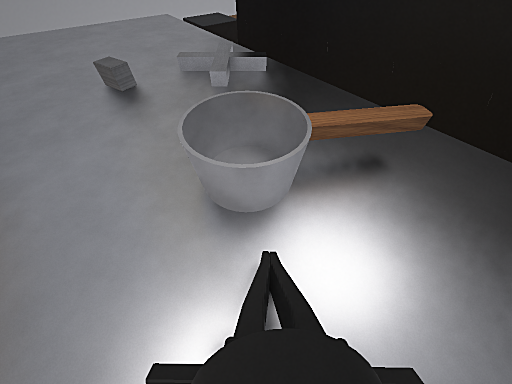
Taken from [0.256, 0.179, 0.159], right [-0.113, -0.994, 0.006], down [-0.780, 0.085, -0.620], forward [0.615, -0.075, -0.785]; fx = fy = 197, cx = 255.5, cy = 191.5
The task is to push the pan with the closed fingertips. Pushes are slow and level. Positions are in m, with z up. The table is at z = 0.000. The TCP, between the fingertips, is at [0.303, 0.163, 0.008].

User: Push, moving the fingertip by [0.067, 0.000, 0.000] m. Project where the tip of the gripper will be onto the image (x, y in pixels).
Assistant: [258, 194]

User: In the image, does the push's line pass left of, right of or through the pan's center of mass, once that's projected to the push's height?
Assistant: Through it

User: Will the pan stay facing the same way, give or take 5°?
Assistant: Yes

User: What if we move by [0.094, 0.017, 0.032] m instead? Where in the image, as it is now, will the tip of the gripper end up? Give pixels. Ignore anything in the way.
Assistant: [236, 151]

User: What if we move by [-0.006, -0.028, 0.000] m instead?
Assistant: [307, 269]
